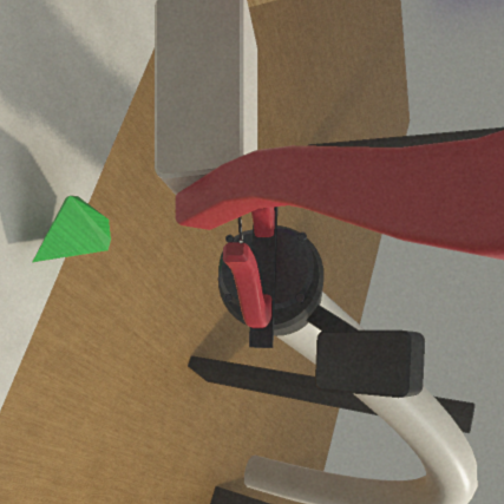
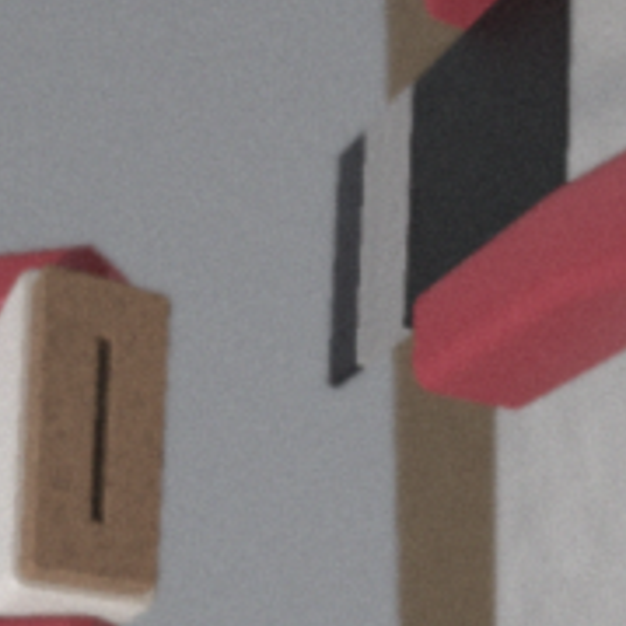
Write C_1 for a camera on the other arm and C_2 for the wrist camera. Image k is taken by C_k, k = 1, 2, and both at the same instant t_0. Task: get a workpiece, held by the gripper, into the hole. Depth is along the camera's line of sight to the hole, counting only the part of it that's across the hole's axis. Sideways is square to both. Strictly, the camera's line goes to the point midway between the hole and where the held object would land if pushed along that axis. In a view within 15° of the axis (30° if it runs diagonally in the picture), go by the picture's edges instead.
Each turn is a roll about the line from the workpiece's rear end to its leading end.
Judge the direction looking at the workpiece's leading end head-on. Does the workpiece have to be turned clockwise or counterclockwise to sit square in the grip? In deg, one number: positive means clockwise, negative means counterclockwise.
6
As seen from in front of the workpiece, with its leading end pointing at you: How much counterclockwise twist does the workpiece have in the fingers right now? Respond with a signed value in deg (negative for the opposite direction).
6
